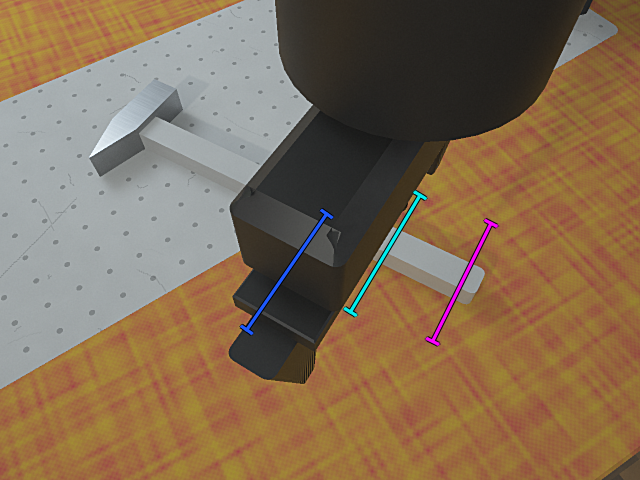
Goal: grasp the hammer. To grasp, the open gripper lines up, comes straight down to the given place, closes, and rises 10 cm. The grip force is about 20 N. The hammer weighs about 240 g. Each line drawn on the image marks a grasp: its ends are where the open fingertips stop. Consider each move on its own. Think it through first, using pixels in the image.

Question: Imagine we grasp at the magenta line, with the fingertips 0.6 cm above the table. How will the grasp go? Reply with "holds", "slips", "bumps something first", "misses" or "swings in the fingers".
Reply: Open fingertips: [432, 341] and [491, 223]
Way in: clear.
The fingers overlap it by 0.9 cm from their tips.
Width at the pads: 1.7 cm
Once gripped, the pads press on it head-on.
Weight: about 240 g
Center of mass: [165, 134], 22.1 cm horizontally from the middle of where it's gripped
That's more twist than the pads can resist.
Answer: swings in the fingers

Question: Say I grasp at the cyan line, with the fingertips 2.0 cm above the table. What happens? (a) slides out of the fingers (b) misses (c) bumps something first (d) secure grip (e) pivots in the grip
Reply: Open fingertips: [350, 311] and [420, 195]
Way in: clear.
Between the pads: nothing. They close 0.5 cm short of it.
Answer: b
